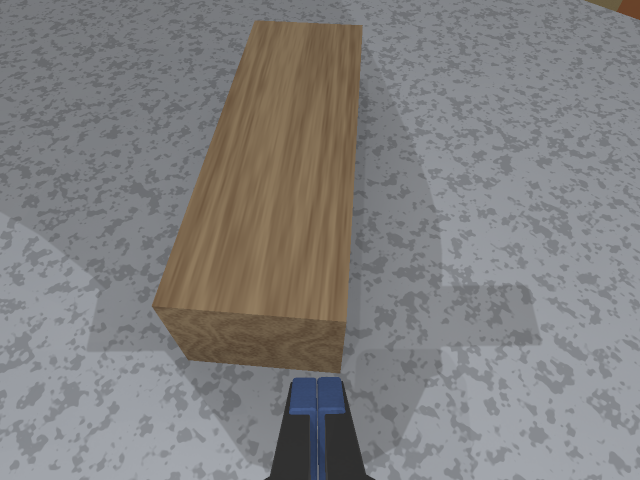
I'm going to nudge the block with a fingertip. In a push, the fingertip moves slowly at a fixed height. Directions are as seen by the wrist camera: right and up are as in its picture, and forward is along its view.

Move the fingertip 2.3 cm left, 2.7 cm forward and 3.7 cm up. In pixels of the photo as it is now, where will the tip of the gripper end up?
(255, 279)

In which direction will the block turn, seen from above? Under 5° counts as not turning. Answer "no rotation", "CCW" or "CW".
CW

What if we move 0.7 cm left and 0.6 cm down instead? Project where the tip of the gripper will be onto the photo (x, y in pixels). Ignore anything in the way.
(292, 430)

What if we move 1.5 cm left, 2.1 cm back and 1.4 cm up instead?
(255, 385)
